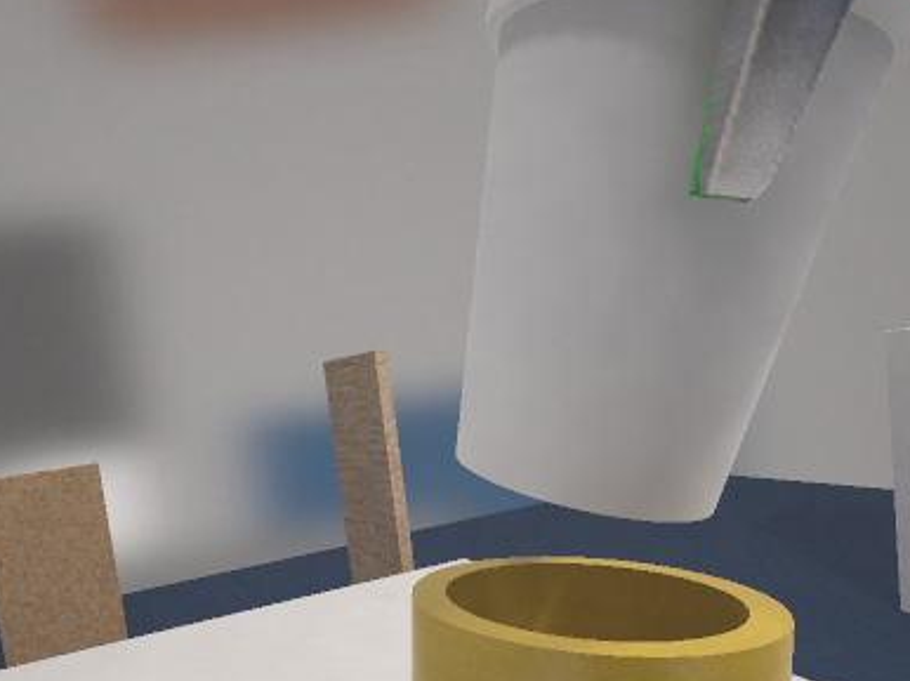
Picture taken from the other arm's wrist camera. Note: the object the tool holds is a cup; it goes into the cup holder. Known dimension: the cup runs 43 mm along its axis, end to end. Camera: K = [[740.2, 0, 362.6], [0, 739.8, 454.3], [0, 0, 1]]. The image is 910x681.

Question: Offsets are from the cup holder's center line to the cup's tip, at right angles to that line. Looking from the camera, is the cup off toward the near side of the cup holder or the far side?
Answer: Far side

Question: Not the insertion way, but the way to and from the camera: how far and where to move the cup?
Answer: 4.0 mm closer to the camera

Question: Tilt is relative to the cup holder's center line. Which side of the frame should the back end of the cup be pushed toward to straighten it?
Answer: Left

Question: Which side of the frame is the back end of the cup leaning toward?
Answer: Right

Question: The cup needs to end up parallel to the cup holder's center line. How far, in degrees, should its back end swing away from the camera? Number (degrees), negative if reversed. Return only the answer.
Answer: 7

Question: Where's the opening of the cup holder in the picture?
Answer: (589, 594)

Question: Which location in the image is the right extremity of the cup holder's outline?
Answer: (747, 606)

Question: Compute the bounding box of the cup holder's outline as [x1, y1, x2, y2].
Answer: [445, 563, 749, 641]

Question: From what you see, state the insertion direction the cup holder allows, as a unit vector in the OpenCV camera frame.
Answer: [0.00, 1.00, 0.08]

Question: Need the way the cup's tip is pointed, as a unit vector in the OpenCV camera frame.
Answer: [-0.15, 0.96, 0.25]

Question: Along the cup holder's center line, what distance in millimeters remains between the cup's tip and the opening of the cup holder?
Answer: 11.7 mm

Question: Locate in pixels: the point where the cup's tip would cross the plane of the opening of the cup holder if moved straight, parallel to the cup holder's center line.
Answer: (577, 584)
